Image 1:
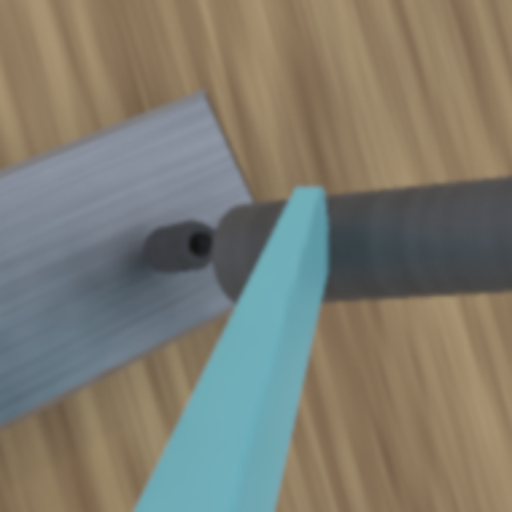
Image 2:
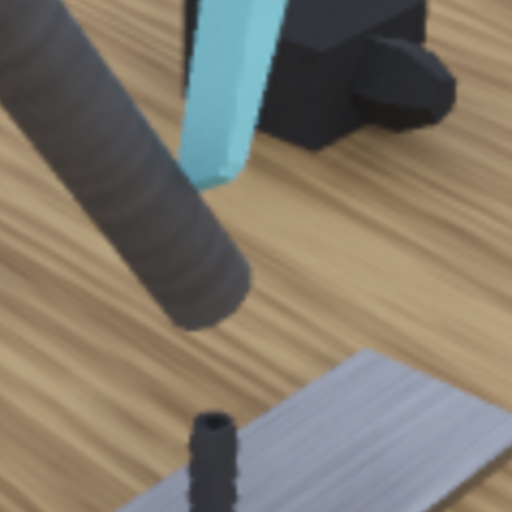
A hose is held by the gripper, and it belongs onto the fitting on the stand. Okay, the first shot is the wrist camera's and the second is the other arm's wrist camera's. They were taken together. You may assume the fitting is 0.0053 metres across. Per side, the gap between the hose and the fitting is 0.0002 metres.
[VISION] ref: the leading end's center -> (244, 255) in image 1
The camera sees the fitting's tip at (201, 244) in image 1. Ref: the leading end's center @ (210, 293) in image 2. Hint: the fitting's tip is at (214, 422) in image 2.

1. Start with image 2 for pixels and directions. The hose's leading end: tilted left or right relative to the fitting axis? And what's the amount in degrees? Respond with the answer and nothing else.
right, 28 degrees
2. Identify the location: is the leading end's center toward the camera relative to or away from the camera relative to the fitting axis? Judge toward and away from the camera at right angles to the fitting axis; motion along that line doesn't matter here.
away
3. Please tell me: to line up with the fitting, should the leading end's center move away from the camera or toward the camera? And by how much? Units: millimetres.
toward, 1.6 mm
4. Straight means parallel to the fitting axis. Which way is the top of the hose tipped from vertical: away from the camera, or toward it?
toward
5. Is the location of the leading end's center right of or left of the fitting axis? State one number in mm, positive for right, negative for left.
-0.6
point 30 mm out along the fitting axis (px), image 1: (312, 226)
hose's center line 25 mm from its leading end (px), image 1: (489, 235)
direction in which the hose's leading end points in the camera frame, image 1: [-0.90, 0.10, 0.43]
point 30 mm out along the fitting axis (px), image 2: (219, 145)
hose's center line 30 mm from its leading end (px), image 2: (45, 72)
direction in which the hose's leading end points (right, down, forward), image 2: [0.45, 0.49, 0.75]
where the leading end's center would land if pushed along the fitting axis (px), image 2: (208, 413)
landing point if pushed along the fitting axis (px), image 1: (199, 260)
